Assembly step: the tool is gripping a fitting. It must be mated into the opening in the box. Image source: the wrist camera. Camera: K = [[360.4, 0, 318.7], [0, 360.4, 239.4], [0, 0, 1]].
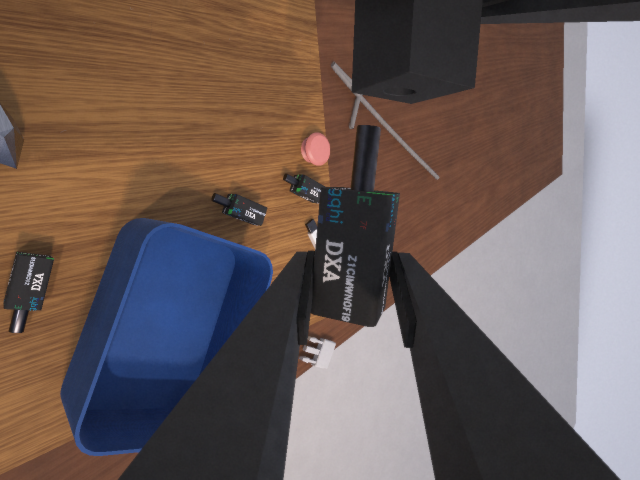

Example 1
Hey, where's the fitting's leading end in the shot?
(369, 127)

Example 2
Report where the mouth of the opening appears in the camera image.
(399, 92)

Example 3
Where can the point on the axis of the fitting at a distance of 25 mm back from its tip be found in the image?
(359, 216)

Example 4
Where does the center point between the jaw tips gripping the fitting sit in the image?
(352, 262)

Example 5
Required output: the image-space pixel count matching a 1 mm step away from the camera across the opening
0.9

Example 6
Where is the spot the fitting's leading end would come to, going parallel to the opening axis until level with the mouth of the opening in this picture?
(371, 86)

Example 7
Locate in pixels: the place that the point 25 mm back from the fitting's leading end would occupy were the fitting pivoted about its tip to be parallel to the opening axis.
(364, 216)

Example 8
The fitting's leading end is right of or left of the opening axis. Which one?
left

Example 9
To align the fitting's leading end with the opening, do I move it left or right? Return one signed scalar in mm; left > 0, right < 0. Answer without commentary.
-8.0

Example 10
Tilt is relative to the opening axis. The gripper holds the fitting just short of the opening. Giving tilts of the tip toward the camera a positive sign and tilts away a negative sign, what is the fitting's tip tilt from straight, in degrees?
+2°

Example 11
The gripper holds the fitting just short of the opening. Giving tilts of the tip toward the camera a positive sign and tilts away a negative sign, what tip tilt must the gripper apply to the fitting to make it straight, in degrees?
-2°

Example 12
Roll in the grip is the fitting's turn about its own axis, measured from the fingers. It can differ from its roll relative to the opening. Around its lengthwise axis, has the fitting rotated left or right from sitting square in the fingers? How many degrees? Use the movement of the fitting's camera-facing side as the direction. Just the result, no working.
16 degrees left

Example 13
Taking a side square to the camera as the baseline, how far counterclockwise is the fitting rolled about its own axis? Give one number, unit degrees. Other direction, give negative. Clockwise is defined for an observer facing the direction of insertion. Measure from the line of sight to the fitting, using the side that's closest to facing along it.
13

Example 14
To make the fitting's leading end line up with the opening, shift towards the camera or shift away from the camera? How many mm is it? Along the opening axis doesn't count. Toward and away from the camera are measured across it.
6.5 mm away

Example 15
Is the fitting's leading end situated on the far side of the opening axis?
no

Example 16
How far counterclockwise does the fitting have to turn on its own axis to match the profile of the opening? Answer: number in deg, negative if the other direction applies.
41

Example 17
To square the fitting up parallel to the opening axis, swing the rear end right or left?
right

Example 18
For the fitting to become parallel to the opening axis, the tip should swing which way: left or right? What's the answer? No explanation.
left

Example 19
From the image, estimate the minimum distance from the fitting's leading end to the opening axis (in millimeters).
10.3
